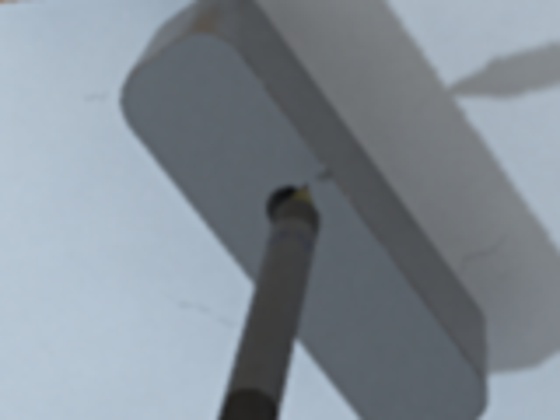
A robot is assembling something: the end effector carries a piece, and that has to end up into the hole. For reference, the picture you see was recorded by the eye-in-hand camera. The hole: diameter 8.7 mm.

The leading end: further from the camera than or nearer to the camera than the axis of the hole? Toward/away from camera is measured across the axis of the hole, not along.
Nearer
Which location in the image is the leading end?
x=305, y=185
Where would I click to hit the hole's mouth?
x=290, y=209
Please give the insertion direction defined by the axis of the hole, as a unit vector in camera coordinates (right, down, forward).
[0.00, -0.47, 0.88]
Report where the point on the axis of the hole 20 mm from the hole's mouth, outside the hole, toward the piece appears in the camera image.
x=279, y=250
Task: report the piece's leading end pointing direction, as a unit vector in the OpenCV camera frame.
[0.00, -0.47, 0.88]
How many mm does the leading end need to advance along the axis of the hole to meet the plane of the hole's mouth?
2.8 mm
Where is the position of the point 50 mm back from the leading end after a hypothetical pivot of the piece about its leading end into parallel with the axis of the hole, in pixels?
x=278, y=297
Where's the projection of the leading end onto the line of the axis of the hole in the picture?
x=288, y=214
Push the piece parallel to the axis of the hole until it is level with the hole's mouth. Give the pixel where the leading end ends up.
x=307, y=180
